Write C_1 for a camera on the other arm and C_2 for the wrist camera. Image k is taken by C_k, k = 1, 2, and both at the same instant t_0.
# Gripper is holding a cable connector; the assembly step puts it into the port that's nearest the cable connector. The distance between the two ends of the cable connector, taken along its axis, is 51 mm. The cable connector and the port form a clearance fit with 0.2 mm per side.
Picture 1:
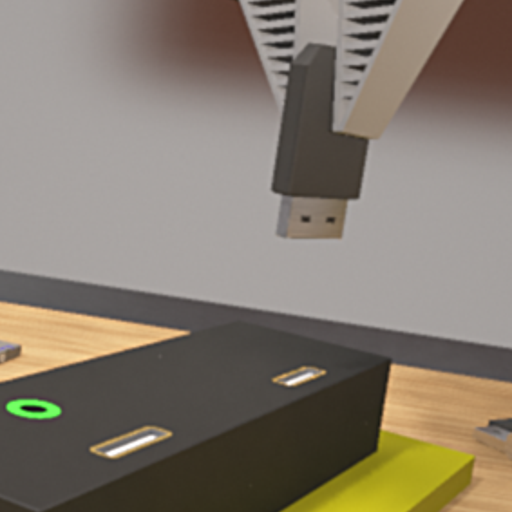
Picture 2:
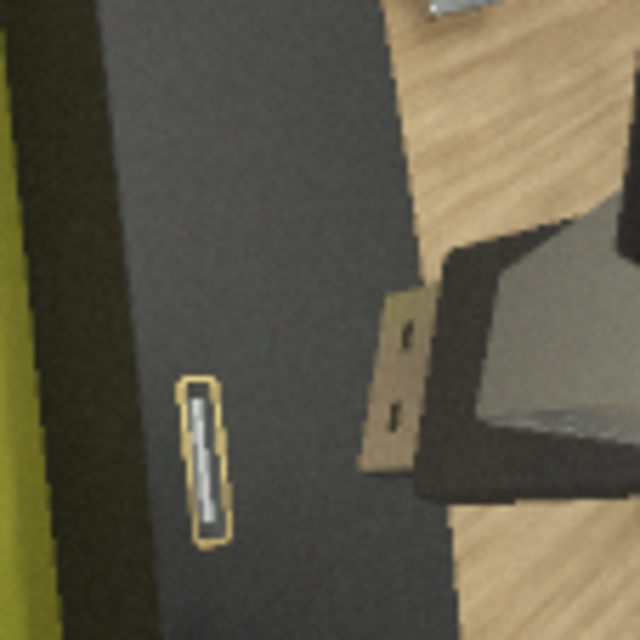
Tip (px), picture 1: [309, 237]
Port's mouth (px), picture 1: [299, 376]
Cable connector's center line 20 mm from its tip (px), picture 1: [320, 164]
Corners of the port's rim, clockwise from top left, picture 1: [274, 380], [308, 367], [323, 371], [290, 385]
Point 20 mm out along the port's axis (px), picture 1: [310, 307]
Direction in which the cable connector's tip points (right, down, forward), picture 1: [-0.14, 0.98, 0.16]
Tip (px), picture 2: [386, 385]
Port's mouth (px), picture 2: [205, 460]
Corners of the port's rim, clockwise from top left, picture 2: [183, 383], [211, 380], [227, 537], [199, 541]
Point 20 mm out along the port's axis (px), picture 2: [289, 453]
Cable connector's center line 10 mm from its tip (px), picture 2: [441, 377]
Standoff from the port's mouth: 4.05 cm
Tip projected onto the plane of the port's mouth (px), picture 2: [202, 411]
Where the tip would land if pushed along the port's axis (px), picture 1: [288, 379]
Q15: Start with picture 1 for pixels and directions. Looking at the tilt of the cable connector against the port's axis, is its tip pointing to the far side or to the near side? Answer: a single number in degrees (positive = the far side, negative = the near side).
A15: 0
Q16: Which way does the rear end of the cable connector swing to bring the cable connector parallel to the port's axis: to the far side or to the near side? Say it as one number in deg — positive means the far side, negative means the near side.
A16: 0
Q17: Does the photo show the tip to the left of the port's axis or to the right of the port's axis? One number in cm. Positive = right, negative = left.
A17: -0.31
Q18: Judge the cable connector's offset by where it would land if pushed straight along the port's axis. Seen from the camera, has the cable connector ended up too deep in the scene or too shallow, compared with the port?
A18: Too shallow
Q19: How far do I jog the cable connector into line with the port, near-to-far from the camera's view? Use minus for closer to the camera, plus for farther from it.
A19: +6.4 mm
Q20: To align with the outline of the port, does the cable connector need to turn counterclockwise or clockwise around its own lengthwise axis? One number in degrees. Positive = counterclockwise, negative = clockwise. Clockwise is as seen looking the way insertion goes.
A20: 20
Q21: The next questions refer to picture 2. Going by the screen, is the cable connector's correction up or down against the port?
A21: The correction is down on the screen.
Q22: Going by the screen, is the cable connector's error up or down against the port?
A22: The error is up on the screen.
